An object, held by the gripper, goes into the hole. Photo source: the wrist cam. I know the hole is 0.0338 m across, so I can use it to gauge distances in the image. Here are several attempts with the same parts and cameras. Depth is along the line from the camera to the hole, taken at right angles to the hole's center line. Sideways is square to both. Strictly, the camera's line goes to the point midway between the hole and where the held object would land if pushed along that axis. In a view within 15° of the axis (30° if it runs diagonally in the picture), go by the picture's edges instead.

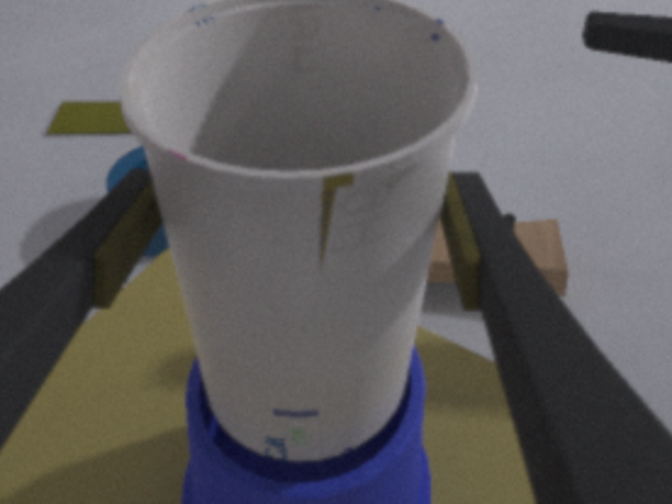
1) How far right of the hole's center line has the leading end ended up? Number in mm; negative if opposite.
0
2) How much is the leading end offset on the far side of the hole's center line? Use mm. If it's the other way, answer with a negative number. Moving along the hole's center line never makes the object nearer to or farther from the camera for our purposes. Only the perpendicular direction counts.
1

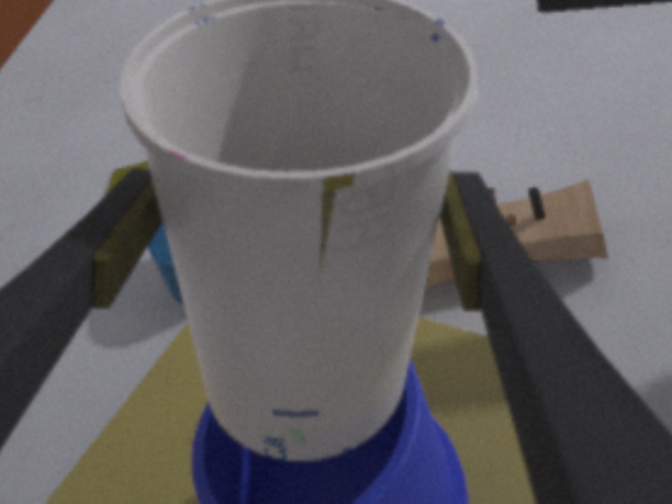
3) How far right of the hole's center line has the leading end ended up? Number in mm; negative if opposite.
3
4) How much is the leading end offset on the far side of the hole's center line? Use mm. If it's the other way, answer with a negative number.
2

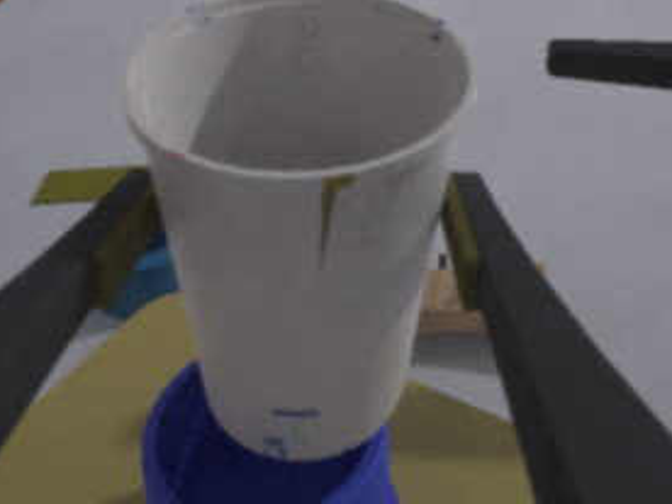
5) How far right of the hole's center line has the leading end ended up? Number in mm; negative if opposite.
7
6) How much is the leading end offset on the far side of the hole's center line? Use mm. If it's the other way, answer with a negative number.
4

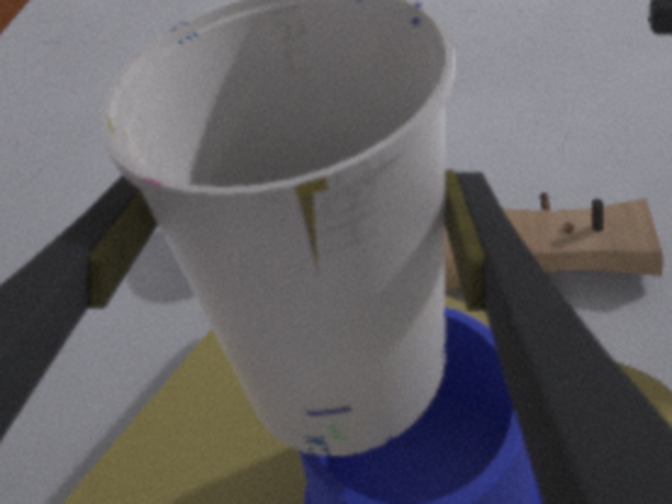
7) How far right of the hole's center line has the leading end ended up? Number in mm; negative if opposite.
-9
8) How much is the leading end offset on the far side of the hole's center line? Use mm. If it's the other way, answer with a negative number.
2

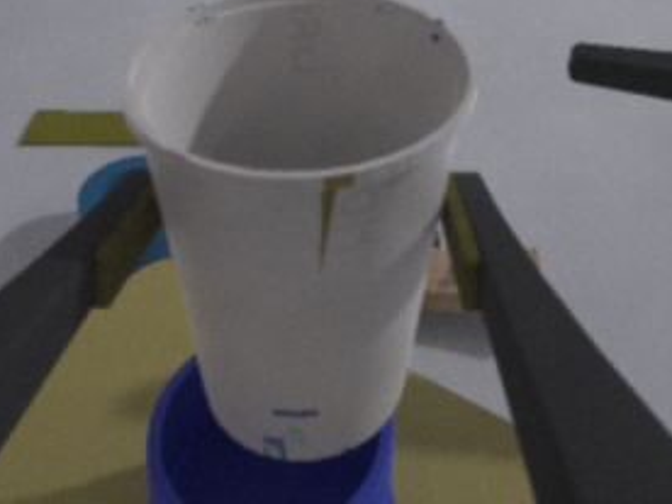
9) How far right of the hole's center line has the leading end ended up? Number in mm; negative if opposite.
5
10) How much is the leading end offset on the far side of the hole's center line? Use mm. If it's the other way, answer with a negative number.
6

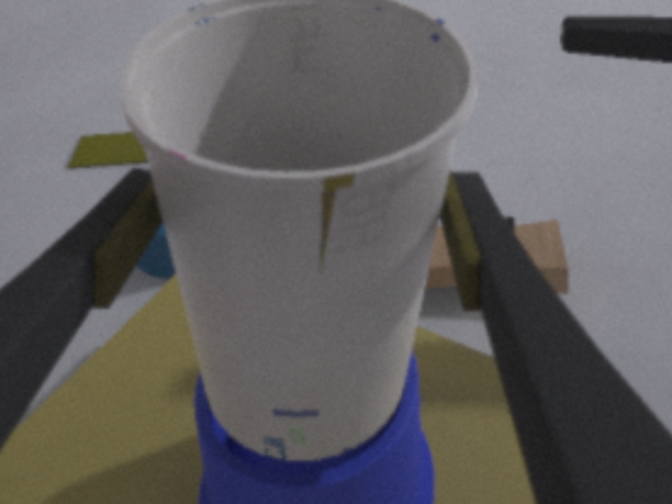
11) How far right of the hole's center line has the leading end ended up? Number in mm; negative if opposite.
0
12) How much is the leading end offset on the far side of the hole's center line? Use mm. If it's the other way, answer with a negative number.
-6

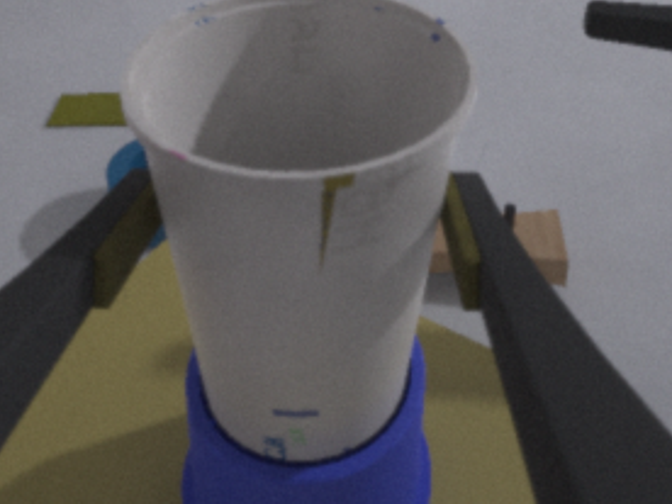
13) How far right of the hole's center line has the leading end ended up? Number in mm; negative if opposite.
0
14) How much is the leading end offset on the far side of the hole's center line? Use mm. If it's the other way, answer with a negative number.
0

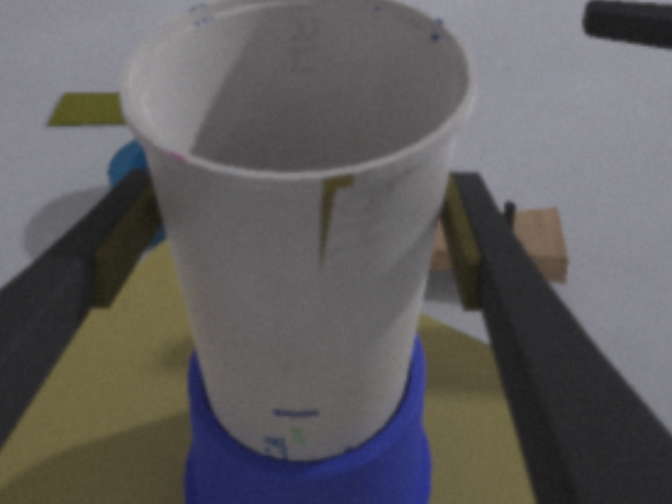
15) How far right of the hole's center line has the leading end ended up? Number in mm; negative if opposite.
0
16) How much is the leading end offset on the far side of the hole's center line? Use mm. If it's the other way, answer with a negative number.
-1
